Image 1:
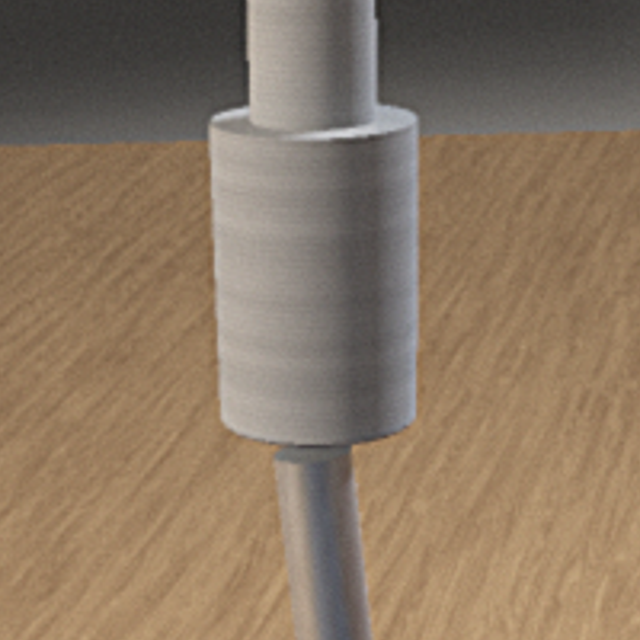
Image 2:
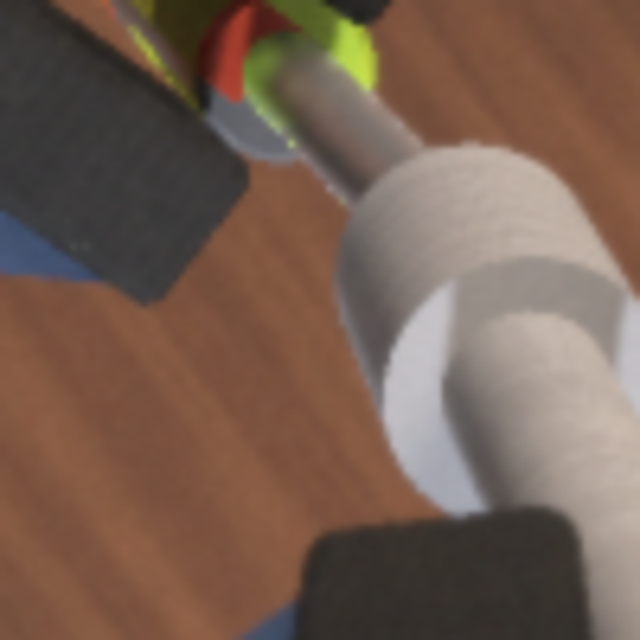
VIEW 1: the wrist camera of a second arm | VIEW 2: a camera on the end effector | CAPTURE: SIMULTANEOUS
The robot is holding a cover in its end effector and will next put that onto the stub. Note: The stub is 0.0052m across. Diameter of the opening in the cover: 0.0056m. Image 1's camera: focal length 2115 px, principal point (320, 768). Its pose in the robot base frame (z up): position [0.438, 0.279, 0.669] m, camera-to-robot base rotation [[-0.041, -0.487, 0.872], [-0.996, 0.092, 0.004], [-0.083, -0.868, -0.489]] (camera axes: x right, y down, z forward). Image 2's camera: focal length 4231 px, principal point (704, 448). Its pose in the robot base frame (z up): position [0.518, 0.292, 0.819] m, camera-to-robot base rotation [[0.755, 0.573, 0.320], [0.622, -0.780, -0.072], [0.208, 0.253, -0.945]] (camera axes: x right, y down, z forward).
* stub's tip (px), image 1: (312, 451)
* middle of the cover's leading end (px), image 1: (318, 418)
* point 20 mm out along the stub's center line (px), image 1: (276, 136)
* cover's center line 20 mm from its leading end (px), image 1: (313, 100)
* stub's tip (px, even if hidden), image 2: (448, 239)
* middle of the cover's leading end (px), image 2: (465, 271)
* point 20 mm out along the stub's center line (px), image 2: (558, 351)
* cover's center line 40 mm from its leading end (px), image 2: (611, 563)
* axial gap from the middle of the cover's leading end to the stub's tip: 0.002 m
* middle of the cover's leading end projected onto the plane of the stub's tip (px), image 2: (455, 261)
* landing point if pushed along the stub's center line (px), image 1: (322, 447)
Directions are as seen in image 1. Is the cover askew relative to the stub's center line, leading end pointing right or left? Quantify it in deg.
left, 5.2°
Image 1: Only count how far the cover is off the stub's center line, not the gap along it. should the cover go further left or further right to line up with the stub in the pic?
further left
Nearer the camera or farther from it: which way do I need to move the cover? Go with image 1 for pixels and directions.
Nearer the camera.
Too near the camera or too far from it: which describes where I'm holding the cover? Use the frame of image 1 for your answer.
Too far from it.
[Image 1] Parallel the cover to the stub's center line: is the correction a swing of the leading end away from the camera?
no
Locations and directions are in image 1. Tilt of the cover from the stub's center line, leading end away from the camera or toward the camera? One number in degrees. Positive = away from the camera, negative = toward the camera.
3.5
